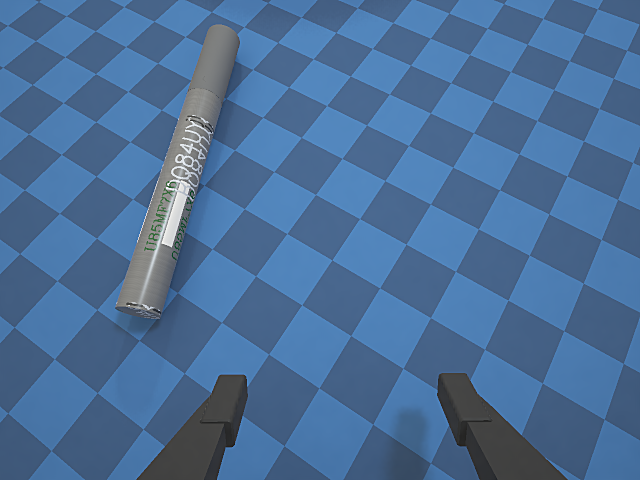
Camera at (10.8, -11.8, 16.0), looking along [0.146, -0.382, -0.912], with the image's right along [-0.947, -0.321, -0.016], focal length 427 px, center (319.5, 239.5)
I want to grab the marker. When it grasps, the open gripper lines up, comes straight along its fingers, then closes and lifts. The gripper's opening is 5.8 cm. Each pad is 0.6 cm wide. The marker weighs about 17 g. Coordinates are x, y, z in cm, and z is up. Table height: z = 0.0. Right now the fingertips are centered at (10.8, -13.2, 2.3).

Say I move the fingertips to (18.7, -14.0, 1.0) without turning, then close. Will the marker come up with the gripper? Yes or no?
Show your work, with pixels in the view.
Open fingertips: (65, 294) and (222, 293)
Their height above the table: 1.0 cm
Way in: clear.
The fingers overlap it by 0.9 cm from their tips.
Width at the pads: 1.6 cm
Once gripped, the pads press on it about 10° from head-on.
Weight: about 17 g
Center of mass: (187, 154)
The pads can hold that.
Answer: Yes
